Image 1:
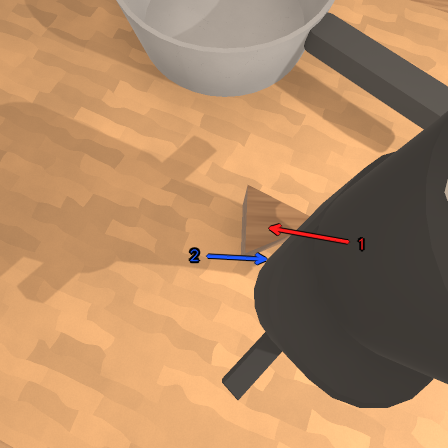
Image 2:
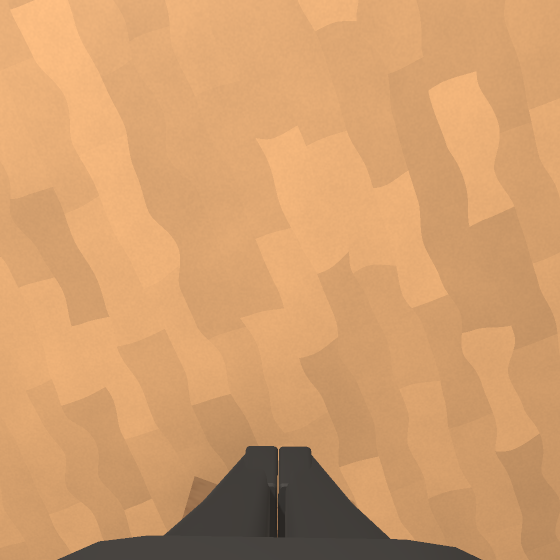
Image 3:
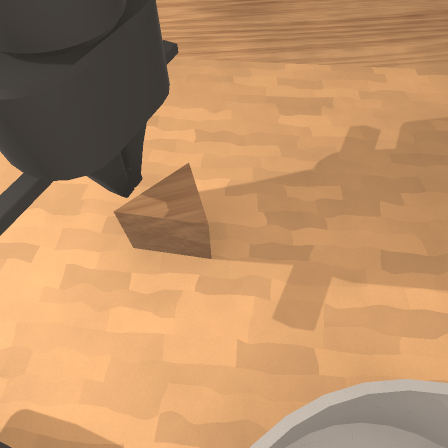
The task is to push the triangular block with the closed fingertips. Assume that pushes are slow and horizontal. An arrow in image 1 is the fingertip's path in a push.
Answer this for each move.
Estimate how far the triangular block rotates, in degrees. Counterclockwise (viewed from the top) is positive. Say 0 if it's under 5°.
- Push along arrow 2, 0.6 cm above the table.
60
